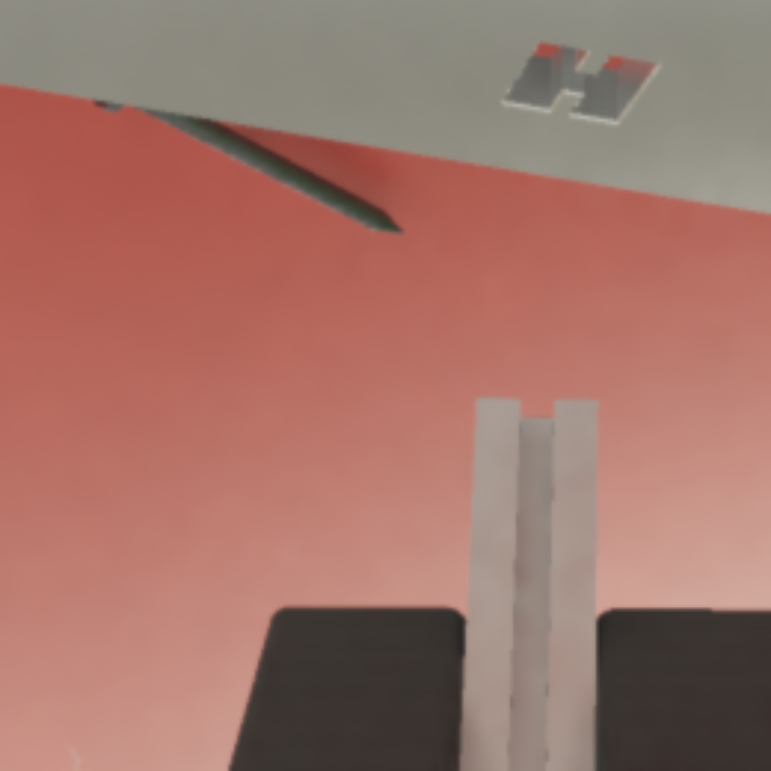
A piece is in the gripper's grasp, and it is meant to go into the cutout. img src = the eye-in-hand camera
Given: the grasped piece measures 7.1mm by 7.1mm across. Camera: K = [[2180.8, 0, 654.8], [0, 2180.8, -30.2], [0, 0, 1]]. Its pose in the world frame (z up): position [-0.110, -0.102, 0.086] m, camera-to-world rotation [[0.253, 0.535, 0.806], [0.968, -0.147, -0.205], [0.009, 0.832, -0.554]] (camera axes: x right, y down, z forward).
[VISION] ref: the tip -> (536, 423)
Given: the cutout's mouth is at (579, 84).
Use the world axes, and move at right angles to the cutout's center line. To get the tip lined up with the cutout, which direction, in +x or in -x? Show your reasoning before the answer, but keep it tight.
Move right ≈ 2.2 mm, along [0.30, 0.96, 0.00]
Move away from the camera ≈ -6.8 mm, along [0.96, -0.30, 0.00]
x: 2.2 × 0.3 + -6.8 × 0.96 = -5.9 mm
Answer: -x

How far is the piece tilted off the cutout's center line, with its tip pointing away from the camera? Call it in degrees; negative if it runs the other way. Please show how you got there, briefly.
Tip at (536, 423)
10 mm back along its center line: (532, 586)
If it were straight, that would be at (533, 589)
The difference has a component of 2.3 px toward the camera
At about 5.6 px/mm, that's 2.3 / 5.6 = 0.4 mm
Its back end leans asin(0.4 / 10) = 2° that way, so its tip points away from the camera
Answer: 2

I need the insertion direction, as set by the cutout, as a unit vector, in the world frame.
[0.00, 0.00, -1.00]

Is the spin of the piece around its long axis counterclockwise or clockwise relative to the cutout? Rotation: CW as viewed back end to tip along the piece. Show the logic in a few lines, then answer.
Across its tip, its midline runs from (477, 422) to (596, 424)
Matched to the cutout, that would run from (479, 414) to (593, 431)
So it's rolled about 18° counterclockwise
Answer: Counterclockwise

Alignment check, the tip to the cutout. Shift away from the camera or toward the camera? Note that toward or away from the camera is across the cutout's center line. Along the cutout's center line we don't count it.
Toward

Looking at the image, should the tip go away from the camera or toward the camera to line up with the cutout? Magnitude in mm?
Toward, 6.8 mm

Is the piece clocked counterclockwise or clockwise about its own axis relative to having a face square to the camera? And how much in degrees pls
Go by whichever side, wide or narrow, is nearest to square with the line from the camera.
0°

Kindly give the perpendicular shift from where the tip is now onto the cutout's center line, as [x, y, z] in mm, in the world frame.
[-5.9, 4.2, 0.0]

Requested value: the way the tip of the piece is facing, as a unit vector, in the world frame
[0.04, -0.01, -1.00]

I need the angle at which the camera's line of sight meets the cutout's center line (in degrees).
59°

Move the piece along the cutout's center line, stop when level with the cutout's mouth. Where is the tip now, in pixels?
(543, 138)

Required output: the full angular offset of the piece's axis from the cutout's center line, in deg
2°
